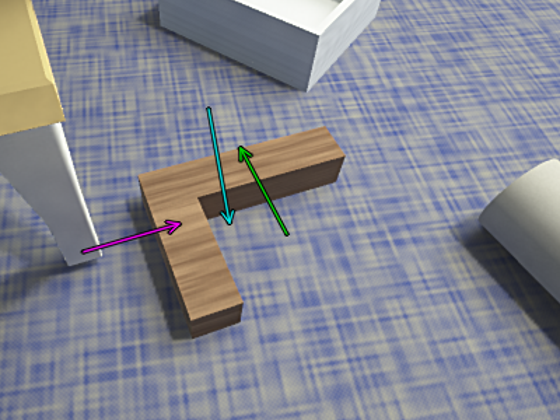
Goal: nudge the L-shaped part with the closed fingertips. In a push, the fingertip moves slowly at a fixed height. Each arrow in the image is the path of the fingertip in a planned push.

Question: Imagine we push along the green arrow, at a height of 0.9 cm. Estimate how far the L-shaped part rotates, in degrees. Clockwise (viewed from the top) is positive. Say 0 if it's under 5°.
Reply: -27
